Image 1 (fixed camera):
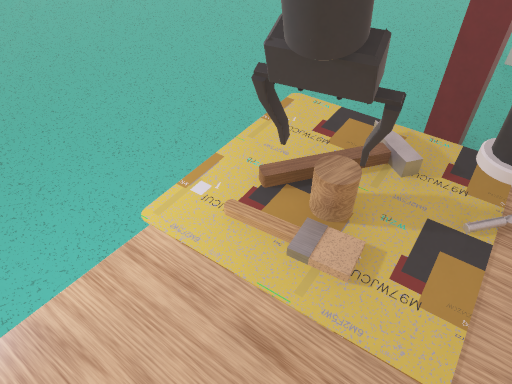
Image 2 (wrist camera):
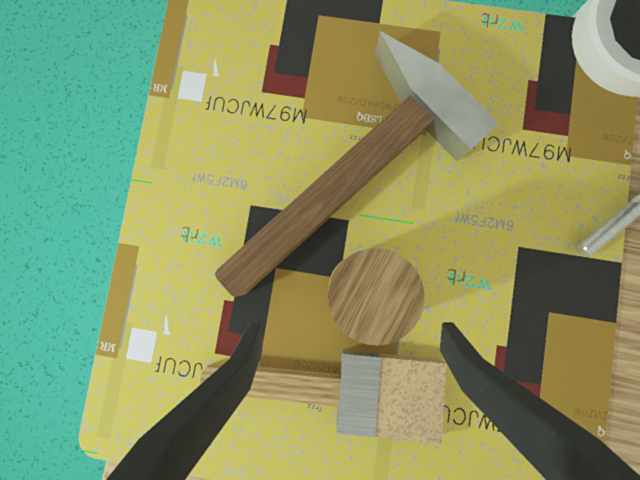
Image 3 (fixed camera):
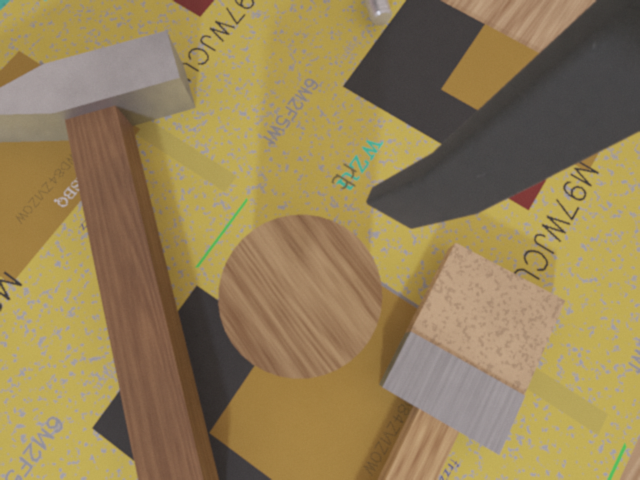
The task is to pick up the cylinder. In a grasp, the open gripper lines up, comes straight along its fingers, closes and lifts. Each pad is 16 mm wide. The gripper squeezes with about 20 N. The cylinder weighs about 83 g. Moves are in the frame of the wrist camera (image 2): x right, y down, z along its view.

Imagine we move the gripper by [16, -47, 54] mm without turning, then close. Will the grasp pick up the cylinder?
No.

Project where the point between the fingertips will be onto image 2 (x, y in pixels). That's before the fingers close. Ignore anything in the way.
[368, 237]

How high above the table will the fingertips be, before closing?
43 mm

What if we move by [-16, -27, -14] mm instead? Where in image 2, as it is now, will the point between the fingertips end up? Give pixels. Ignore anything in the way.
[316, 282]

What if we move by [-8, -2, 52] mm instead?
[329, 311]

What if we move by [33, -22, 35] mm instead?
[403, 282]

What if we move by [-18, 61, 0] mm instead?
[312, 469]
